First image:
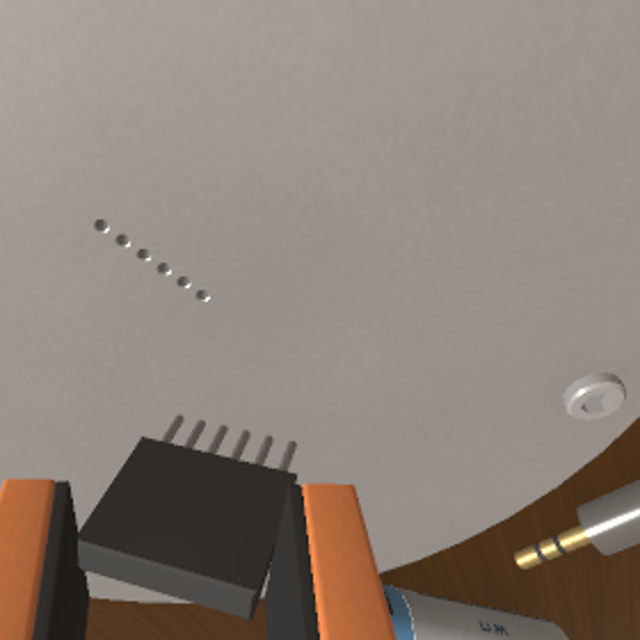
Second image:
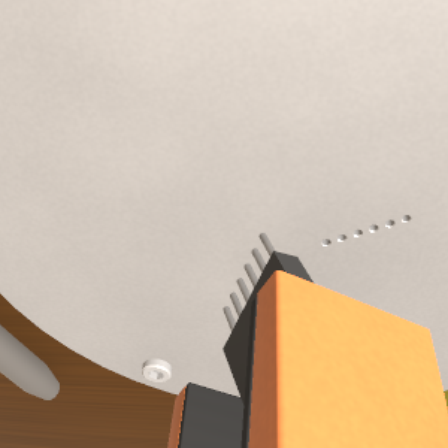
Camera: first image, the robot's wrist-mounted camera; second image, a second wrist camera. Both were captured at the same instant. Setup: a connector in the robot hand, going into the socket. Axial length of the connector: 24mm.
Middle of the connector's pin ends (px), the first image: (234, 431)
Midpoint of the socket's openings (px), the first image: (154, 262)
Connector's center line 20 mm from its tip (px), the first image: (175, 551)
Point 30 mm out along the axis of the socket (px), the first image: (128, 502)
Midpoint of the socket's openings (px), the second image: (365, 230)
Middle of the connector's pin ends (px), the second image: (243, 273)
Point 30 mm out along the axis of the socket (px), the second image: (389, 405)
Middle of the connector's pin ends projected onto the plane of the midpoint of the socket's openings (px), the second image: (246, 233)
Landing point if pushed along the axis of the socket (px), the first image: (234, 377)
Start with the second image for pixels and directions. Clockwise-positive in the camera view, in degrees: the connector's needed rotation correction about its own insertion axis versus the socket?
38°
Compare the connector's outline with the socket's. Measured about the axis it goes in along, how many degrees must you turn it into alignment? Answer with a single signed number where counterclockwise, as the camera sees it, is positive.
-38 degrees
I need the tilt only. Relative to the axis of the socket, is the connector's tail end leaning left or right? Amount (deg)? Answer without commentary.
Right, 20 degrees
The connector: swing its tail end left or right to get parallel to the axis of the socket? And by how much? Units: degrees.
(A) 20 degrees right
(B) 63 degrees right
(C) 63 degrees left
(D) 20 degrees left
D
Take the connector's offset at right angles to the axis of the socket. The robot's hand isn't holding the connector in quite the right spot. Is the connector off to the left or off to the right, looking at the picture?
It's off to the left.
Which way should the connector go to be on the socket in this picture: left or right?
right
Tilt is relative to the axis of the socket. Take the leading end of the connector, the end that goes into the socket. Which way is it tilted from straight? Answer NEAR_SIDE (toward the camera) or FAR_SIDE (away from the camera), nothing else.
FAR_SIDE
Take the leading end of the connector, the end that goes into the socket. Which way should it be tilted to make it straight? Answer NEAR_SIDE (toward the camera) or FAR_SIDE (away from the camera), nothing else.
NEAR_SIDE
